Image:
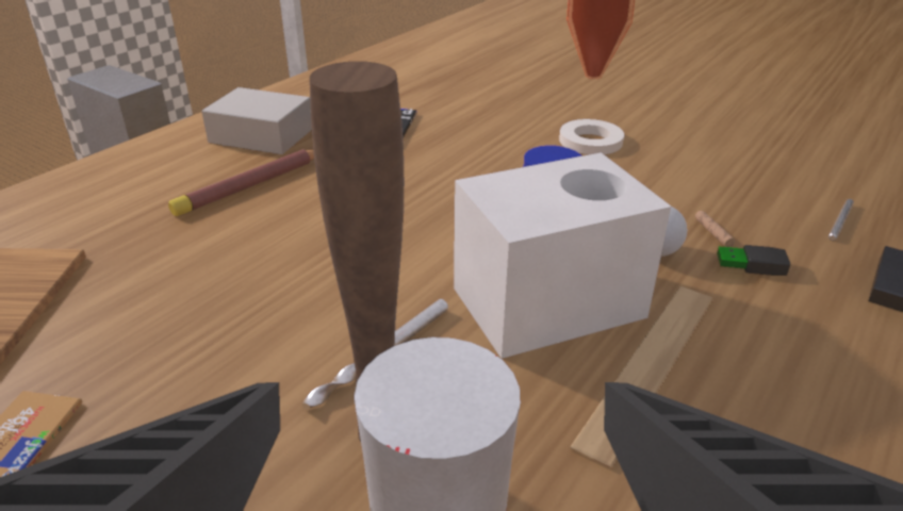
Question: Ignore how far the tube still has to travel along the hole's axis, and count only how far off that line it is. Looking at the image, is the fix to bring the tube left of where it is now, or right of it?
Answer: The fix is to bring it right.
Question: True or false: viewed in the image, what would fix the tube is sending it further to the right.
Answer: True
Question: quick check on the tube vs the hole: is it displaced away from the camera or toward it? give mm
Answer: away from the camera, 22.0 mm
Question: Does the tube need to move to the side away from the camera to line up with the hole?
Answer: No
